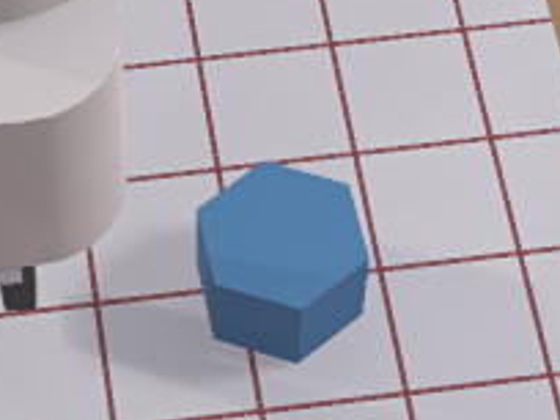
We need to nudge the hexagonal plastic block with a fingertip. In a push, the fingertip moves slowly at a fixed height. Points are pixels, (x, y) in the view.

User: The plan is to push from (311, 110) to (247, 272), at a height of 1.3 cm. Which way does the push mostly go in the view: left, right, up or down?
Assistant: down

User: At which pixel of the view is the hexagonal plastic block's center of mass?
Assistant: (280, 262)

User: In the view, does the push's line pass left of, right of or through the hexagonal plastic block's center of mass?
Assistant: Left of it

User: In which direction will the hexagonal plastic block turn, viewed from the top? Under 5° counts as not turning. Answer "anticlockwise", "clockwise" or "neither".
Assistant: anticlockwise
